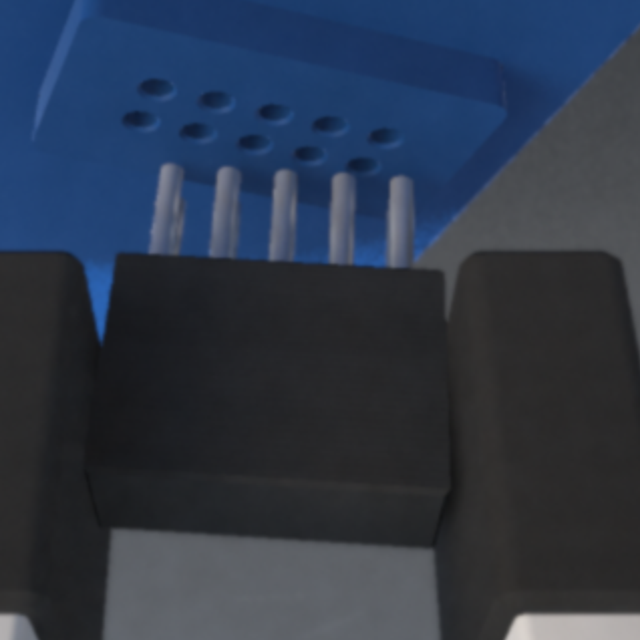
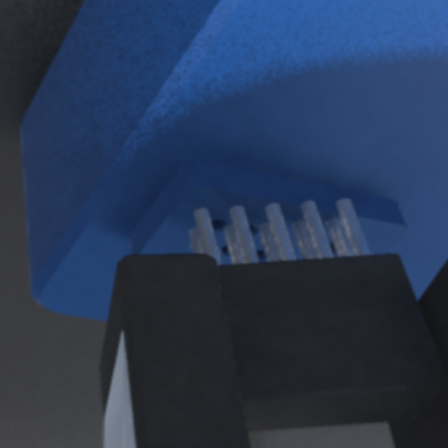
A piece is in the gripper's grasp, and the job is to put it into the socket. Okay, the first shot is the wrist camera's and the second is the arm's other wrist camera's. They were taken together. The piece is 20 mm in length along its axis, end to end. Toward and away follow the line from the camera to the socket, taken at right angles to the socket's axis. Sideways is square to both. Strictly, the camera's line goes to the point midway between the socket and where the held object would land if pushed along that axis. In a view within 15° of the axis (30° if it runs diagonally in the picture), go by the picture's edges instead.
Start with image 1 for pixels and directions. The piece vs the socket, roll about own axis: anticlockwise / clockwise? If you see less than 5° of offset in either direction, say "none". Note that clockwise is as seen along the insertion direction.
Anticlockwise
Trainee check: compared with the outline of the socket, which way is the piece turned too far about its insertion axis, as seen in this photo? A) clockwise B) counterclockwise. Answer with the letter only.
B
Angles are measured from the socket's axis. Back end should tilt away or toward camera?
away
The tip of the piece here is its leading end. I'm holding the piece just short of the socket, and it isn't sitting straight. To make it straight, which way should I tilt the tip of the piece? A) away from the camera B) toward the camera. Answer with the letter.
B
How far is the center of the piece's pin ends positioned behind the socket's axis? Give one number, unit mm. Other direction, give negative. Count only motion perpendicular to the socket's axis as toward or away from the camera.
6.1
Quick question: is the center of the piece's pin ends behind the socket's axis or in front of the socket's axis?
Behind
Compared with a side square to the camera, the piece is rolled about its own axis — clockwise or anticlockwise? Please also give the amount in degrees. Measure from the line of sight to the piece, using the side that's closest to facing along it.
2° anticlockwise
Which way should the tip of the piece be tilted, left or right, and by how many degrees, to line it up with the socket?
Left, 3 degrees
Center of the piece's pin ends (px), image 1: (286, 192)
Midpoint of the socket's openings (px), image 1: (264, 130)
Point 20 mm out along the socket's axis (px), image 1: (254, 471)
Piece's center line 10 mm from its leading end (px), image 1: (276, 339)
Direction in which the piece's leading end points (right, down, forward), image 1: [0.06, -0.75, 0.66]
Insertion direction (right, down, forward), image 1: [0.02, -0.79, 0.61]
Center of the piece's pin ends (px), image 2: (268, 216)
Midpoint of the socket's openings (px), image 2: (268, 246)
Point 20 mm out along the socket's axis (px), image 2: (317, 429)
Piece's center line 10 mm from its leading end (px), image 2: (295, 307)
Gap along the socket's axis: 0.6 mm
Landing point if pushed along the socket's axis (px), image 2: (266, 211)
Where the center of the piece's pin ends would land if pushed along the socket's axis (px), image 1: (286, 183)
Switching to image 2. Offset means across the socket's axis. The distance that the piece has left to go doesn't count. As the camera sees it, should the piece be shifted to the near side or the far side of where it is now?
the far side
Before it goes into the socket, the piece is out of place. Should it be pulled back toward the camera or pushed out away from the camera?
Pushed out
